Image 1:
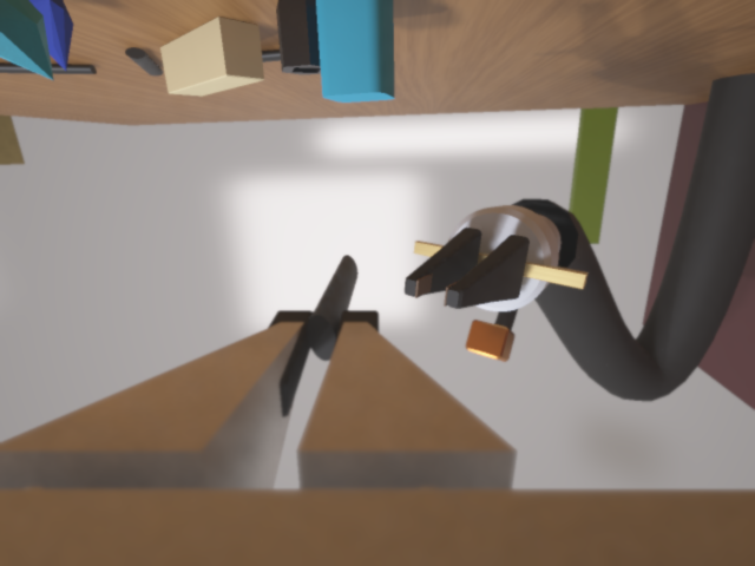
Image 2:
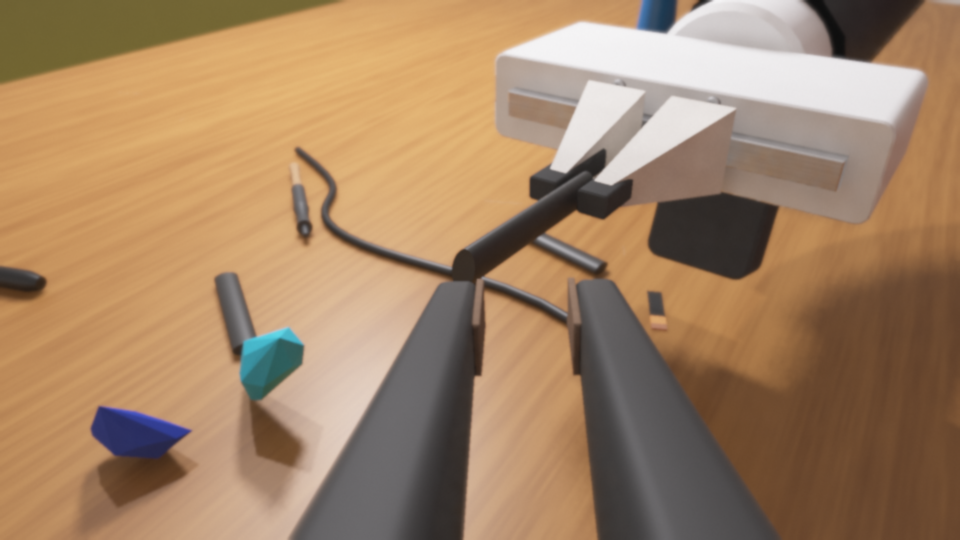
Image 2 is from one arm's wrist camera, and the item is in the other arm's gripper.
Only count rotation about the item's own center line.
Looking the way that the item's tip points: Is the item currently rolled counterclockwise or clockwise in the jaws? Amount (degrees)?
counterclockwise, 12°
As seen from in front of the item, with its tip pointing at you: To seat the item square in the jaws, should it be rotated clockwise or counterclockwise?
counterclockwise
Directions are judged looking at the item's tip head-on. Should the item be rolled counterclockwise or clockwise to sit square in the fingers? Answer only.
counterclockwise
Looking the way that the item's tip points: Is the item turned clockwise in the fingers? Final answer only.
no
